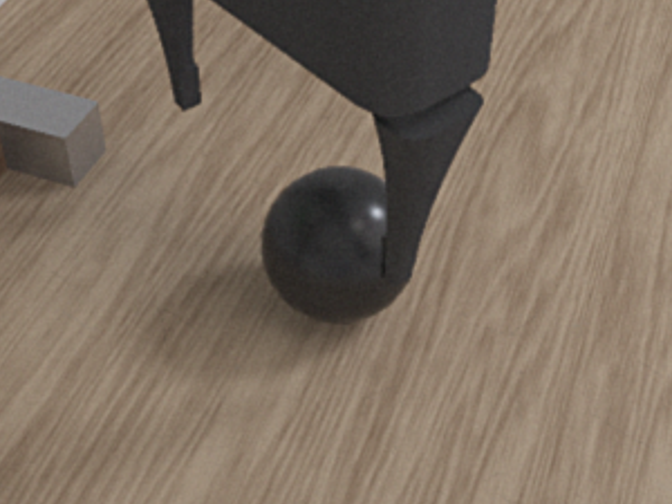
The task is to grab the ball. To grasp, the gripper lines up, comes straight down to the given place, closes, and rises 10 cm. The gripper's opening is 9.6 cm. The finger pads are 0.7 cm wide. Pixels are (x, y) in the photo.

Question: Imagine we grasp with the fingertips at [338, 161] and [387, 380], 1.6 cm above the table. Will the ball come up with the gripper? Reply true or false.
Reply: true
